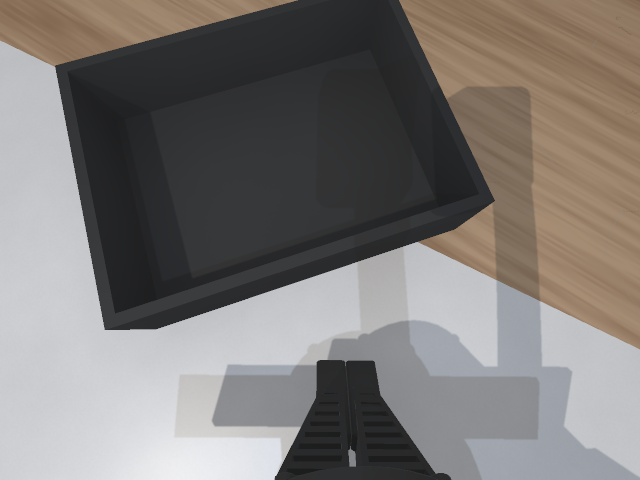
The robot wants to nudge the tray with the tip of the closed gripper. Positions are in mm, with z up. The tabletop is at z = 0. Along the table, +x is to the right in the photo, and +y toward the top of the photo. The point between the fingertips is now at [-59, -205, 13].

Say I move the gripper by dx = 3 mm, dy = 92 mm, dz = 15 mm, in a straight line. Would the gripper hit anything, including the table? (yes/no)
yes
